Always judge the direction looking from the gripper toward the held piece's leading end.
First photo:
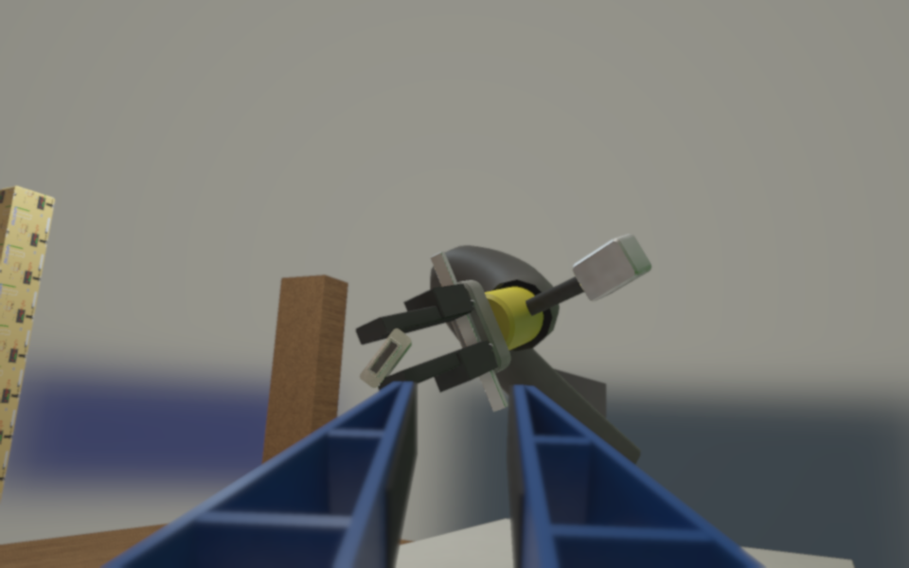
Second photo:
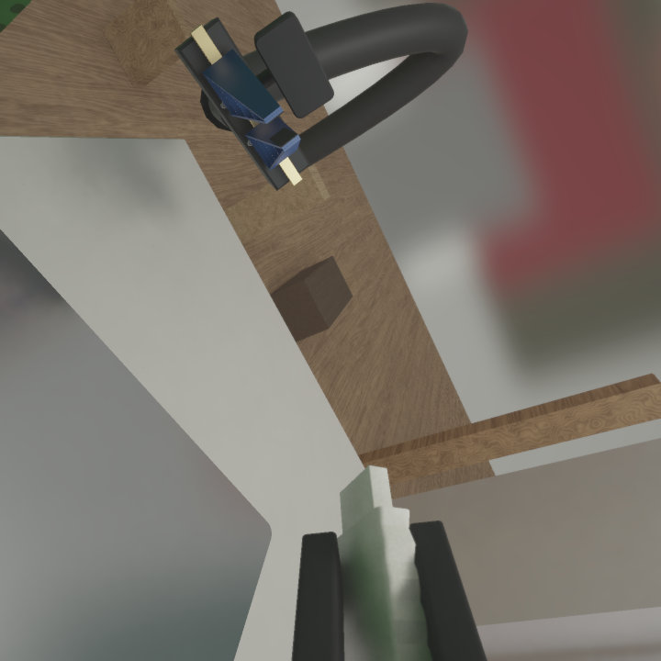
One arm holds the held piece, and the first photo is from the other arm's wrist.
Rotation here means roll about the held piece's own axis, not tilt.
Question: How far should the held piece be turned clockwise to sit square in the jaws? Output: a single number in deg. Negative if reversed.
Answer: -31

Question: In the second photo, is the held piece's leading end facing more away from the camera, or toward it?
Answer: away

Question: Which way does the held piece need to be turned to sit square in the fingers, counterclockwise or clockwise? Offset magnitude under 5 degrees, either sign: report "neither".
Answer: counterclockwise
